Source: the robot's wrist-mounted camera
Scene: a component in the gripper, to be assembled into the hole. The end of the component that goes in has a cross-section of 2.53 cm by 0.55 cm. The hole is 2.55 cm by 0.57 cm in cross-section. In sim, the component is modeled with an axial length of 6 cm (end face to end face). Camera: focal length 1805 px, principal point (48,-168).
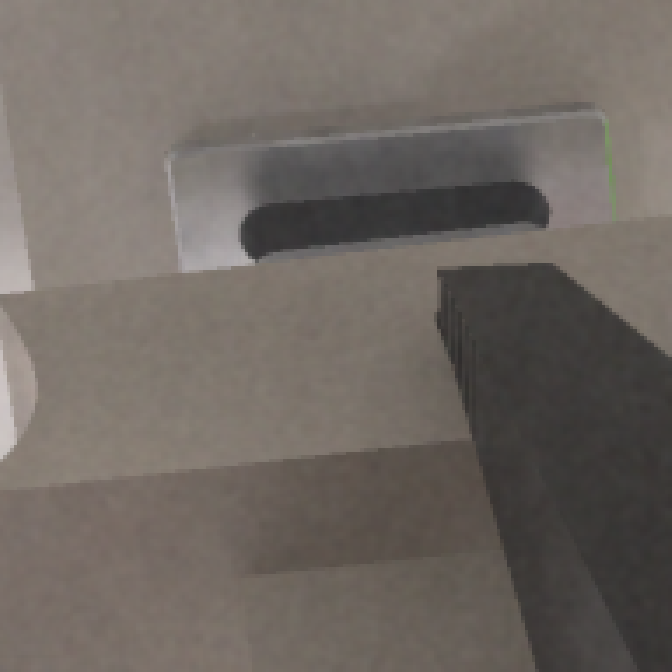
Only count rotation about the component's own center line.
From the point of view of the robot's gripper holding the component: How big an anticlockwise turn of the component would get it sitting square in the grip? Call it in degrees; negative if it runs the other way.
-4.1

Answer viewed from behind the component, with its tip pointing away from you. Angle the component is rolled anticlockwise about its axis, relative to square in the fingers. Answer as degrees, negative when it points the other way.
4.1
